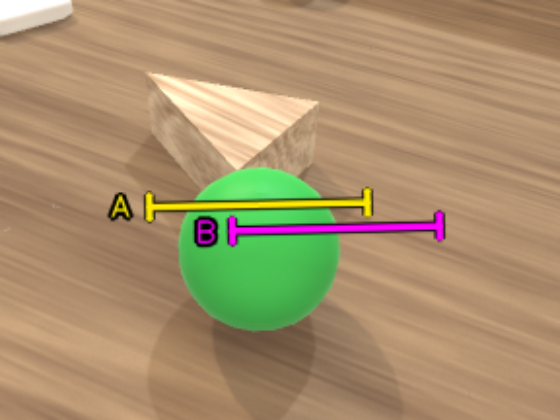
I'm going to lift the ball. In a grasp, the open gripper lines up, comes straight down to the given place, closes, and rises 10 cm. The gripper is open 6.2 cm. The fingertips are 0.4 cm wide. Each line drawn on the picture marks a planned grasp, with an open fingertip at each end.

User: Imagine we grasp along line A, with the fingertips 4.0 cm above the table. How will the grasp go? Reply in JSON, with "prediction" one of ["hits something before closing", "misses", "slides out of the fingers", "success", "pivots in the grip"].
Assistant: {"prediction": "slides out of the fingers"}
